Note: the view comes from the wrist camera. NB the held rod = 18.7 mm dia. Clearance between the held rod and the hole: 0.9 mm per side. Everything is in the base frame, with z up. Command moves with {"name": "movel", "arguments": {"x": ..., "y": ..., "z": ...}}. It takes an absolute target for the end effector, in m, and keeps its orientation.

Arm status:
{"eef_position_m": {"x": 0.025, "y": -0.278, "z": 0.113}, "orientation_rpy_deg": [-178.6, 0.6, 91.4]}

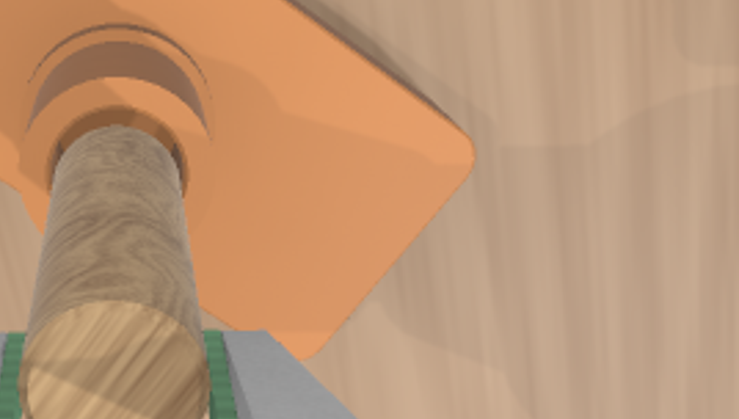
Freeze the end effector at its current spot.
{"name": "movel", "arguments": {"x": 0.025, "y": -0.278, "z": 0.113}}
